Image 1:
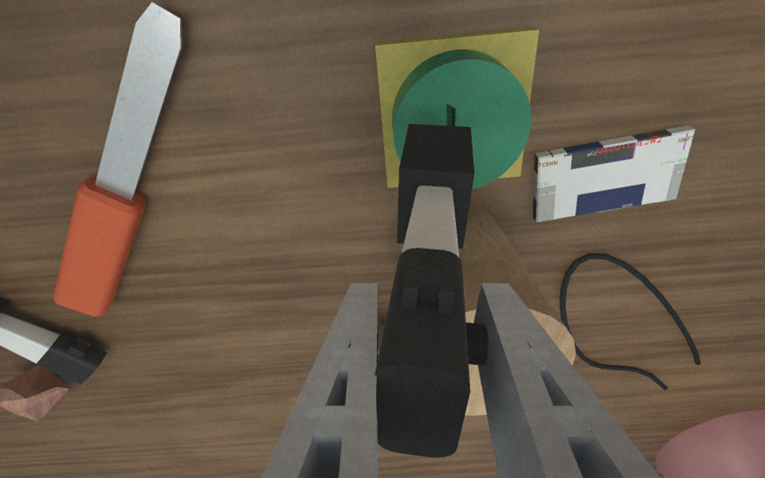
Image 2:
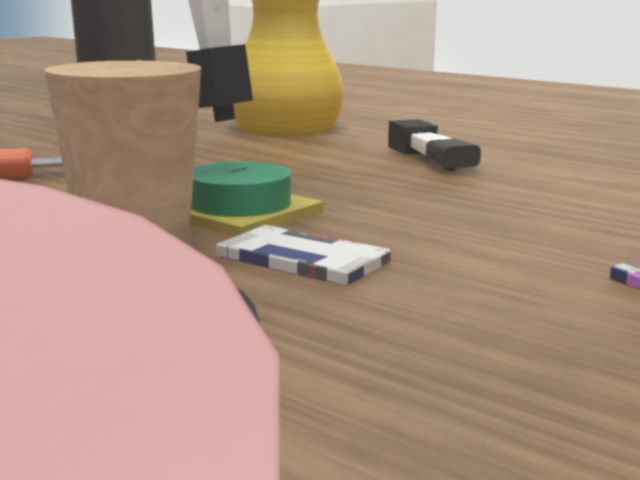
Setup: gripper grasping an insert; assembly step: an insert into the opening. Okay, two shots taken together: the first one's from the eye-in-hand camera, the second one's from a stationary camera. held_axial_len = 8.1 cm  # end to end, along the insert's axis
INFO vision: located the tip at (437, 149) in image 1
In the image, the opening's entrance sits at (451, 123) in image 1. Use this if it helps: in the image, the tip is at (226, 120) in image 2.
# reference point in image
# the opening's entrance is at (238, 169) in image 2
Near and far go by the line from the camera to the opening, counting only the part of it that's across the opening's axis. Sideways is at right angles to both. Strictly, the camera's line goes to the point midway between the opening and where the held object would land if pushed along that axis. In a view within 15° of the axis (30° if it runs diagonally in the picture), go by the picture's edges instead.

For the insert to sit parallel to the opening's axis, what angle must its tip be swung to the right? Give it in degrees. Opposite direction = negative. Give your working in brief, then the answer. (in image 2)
Tip at (226, 120)
50 mm back along its center line: (209, 3)
If it were straight, that would be at (223, 2)
The difference has a component of 14.8 px to the left
At about 2.38 px/mm, that's 14.8 / 2.38 = 6.2 mm
Its tail end leans asin(6.2 / 50) = 7° that way, so its tip points to the right
Final answer: -7
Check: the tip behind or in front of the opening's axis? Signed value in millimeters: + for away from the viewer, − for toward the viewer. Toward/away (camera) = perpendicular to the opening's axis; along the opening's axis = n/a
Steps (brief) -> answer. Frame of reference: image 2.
Image 2: tip at (226, 120), opening at (238, 169)
Image 1: tip at (437, 149), opening at (451, 123)
Let g be the gap along the axis, d the offset away from image 2's camera, and s the offset to the right in image 2
s ≈ -4.7 mm
In image 2 it looks 21.6 mm out along the axis: 0.98 g + 0.22 d = 21.6
In image 1 it looks 4.9 mm out along the axis: 0.39 g - 0.85 d - 0.35 s = 4.9
Solving: g = 20.8 mm, d = 5.7 mm
Final answer: 5.7
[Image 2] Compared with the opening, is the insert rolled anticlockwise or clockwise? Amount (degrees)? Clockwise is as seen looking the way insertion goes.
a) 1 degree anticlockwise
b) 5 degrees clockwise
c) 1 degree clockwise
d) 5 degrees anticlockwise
b
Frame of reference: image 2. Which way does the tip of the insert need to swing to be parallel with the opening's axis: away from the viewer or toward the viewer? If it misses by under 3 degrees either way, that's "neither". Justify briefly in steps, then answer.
If it were straight, the insert would be seen about 81° from end-on
It's seen about 87° from end-on
Its tail end leans 87 - 81 = 6° away from the viewer, so its tip points toward the viewer
Final answer: away
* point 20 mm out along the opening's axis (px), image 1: (462, 148)
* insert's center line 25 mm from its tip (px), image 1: (433, 196)
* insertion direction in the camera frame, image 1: [-0.02, -0.59, 0.81]
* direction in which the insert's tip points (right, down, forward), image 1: [0.14, -0.61, 0.78]
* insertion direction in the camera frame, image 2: [-0.01, 0.96, 0.30]
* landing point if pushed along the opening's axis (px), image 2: (227, 167)
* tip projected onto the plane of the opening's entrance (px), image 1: (428, 123)
